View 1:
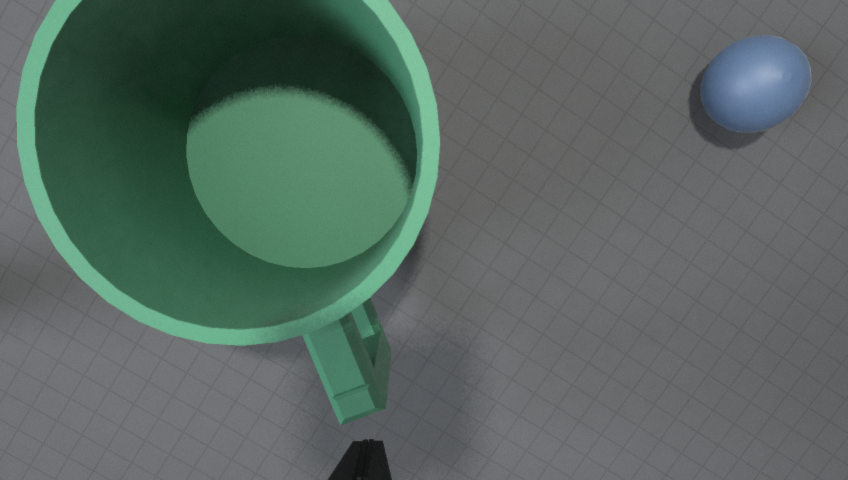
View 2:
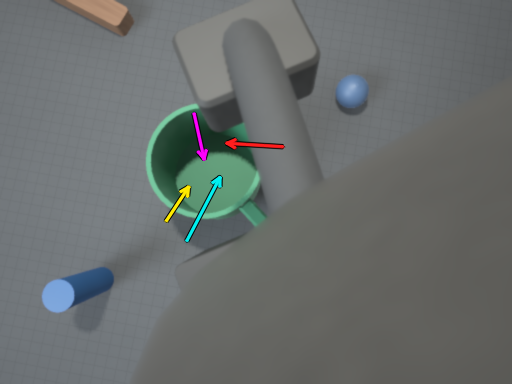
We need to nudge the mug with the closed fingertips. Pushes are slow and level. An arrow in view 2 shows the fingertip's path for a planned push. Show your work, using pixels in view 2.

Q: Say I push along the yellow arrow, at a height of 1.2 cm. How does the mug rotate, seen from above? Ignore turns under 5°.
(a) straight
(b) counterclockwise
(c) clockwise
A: Center of mass: (217, 174)
Path: (166, 220) to (188, 187)
Looking along the push, its line passes 1.9 cm left of the center of mass.
Pushing on the left turns it clockwise.
Answer: c
